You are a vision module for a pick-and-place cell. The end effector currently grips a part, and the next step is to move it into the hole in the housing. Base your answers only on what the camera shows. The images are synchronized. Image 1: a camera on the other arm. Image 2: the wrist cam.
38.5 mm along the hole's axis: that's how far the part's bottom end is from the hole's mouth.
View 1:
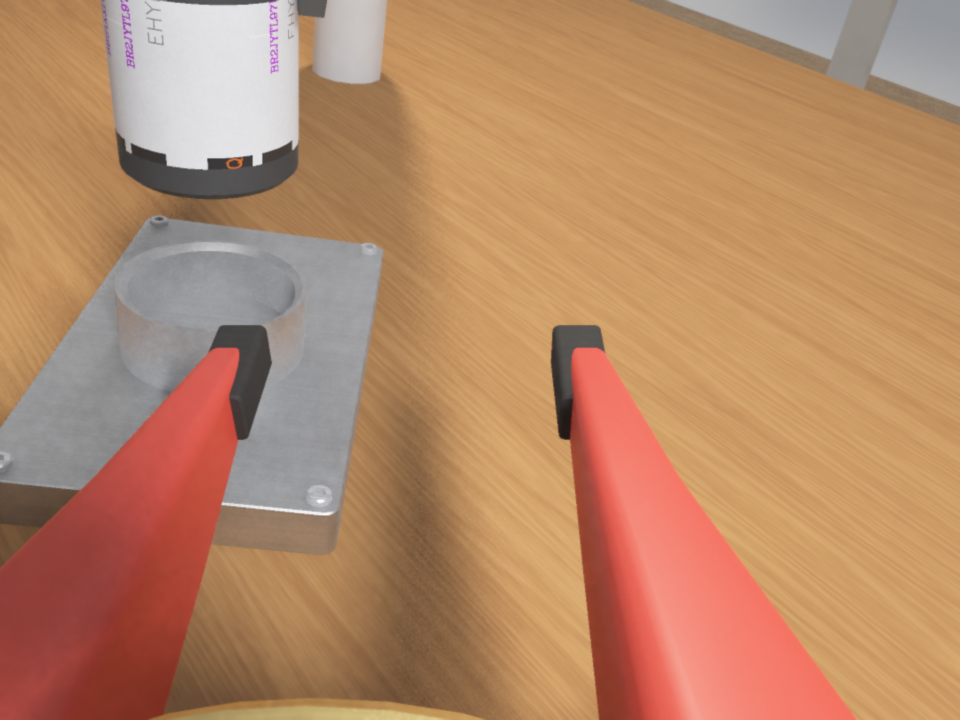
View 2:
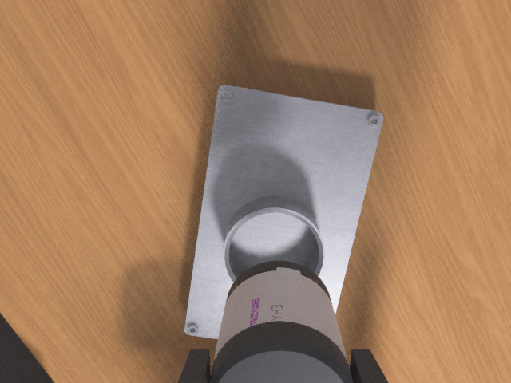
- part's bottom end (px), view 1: (211, 166)
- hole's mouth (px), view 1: (213, 282)
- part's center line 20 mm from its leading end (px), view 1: (207, 92)
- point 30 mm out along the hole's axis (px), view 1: (212, 187)
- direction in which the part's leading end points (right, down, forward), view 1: [-0.11, 0.83, 0.55]
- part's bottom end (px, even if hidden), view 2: (278, 306)
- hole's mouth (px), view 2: (274, 257)
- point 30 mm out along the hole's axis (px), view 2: (277, 284)
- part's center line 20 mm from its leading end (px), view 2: (279, 334)
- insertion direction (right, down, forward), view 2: [0.00, -0.26, 0.97]
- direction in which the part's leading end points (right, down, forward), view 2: [0.04, -0.26, 0.97]
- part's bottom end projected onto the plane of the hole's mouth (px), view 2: (274, 267)
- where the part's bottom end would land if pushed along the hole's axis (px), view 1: (212, 292)
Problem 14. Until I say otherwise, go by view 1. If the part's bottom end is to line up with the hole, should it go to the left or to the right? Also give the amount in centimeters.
0.02 cm right
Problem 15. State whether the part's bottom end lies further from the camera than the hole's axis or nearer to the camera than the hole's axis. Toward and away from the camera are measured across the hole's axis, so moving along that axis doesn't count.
nearer
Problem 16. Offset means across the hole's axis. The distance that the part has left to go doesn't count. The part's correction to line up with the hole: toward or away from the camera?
Away
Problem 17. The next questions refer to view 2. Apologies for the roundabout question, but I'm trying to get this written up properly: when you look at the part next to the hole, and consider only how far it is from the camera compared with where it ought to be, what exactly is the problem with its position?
It's too far from the camera
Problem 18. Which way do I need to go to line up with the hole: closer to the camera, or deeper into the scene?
Closer to the camera.
